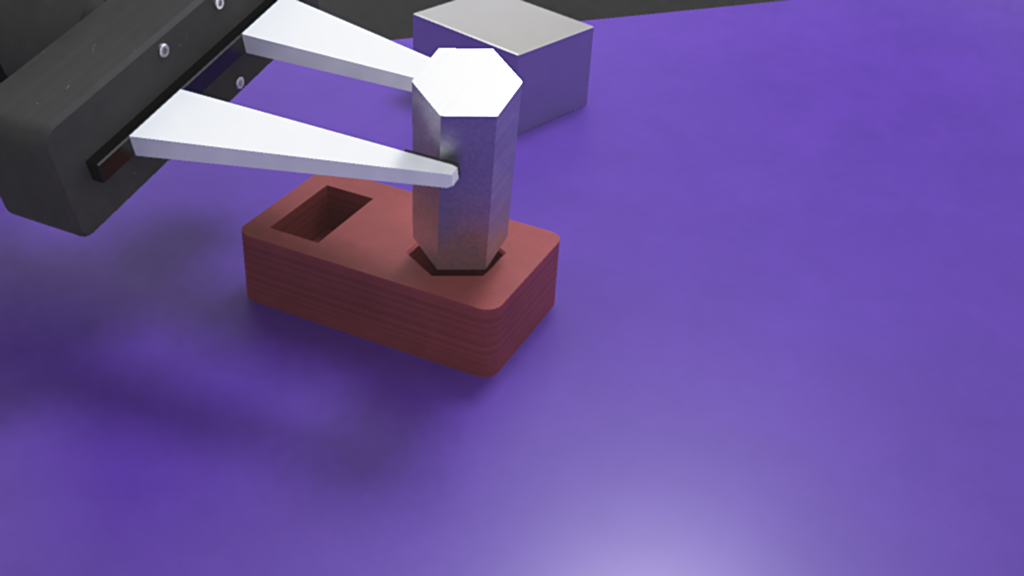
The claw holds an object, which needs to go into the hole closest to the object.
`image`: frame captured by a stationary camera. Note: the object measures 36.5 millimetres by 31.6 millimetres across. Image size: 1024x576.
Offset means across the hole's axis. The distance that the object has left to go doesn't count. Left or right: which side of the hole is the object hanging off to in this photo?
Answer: right
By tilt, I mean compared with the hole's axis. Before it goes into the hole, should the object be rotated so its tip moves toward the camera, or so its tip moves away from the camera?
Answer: It should be rotated so its tip moves toward the camera.
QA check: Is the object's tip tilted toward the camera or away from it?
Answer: The tip is tilted 20° away from the camera.
